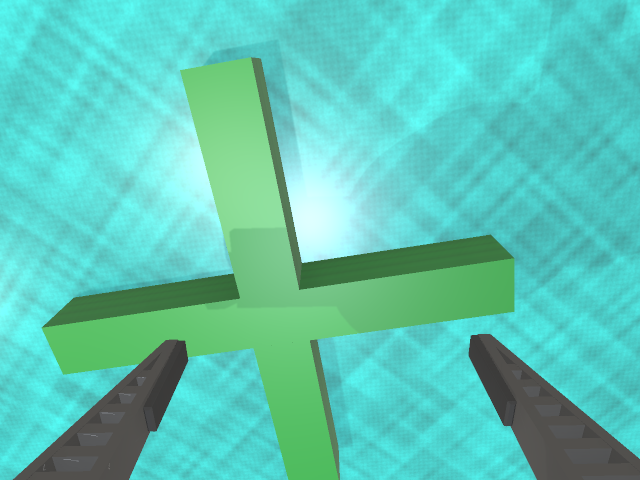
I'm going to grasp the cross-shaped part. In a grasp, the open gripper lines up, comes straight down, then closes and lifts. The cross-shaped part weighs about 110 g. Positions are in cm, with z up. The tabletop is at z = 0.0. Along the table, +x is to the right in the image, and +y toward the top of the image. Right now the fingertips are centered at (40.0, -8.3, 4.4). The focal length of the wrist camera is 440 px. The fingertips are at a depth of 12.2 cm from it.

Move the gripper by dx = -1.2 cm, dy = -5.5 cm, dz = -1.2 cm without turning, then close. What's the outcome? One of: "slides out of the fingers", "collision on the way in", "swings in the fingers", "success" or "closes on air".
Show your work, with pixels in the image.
Open fingertips: (179, 461) and (402, 457)
Their height above the table: 3.1 cm
Way in: clear.
Between the pads: nothing. They close 1.1 cm short of it.
Answer: closes on air
